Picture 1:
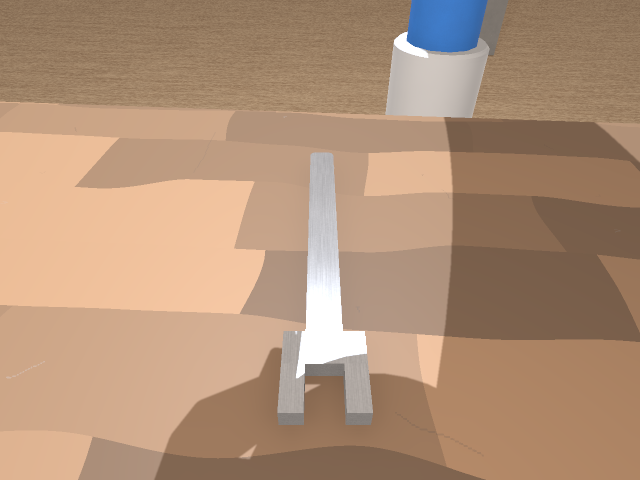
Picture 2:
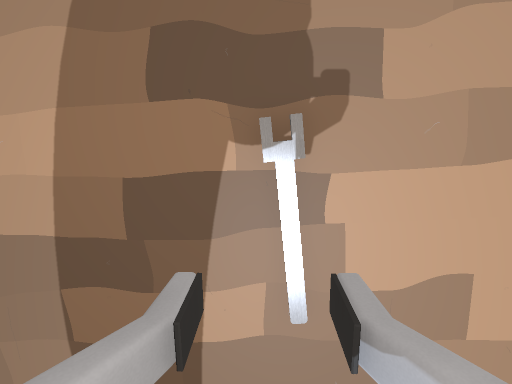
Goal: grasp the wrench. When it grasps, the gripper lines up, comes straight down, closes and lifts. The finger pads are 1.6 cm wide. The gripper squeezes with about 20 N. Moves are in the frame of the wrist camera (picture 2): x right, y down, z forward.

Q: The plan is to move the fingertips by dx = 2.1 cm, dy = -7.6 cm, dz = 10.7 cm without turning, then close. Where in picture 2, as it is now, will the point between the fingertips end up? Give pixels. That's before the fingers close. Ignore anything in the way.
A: [289, 139]

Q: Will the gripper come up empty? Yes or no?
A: No
